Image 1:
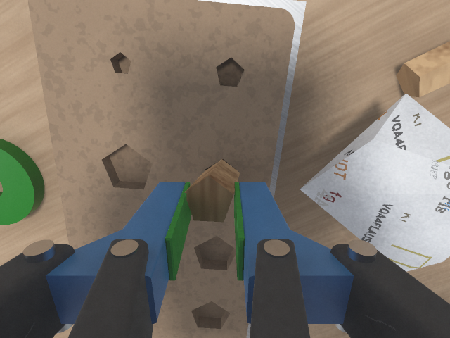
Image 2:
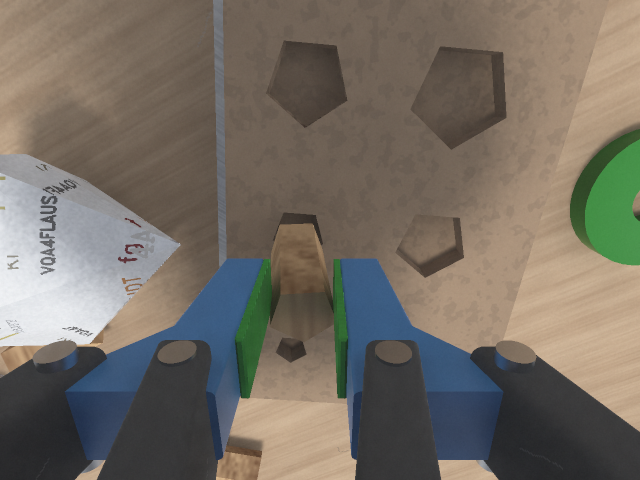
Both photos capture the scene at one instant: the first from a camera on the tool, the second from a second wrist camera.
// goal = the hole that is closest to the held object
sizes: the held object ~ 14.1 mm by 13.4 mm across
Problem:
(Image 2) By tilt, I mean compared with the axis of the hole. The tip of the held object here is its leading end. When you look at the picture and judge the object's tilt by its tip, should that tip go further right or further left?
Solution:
The tip should go further right.

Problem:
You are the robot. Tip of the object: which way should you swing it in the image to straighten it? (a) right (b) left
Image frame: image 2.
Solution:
a

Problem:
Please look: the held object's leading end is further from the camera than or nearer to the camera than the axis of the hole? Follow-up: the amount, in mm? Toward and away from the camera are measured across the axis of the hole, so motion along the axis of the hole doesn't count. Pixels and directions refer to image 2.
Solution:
further, 1.1 mm

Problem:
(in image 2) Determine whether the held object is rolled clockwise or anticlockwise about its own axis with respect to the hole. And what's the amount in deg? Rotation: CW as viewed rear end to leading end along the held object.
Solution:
anticlockwise, 4.7 degrees

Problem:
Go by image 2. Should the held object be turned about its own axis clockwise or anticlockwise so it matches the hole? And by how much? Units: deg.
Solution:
clockwise, 4.7 degrees

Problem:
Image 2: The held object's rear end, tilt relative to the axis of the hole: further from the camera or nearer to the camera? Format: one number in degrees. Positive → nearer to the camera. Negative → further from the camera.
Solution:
-8.2

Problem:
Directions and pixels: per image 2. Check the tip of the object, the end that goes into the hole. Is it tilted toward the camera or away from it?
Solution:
Toward the camera
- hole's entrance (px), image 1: (221, 176)
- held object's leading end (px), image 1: (221, 177)
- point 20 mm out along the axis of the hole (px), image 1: (220, 199)
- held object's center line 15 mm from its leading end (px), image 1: (216, 188)
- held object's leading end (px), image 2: (296, 243)
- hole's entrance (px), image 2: (298, 234)
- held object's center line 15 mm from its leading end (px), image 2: (299, 275)
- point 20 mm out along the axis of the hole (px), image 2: (293, 263)
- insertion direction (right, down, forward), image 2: [0.00, -0.37, 0.93]
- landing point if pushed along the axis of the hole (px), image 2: (297, 238)
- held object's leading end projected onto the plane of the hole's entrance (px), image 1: (222, 173)

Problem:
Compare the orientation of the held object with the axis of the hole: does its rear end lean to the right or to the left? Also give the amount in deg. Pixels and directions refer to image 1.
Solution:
left, 6.7 degrees

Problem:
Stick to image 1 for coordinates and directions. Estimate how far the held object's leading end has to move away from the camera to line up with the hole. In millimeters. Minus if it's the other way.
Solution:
+1.1

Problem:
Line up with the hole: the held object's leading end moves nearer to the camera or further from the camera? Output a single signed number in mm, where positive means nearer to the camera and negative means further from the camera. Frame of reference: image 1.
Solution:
-1.1
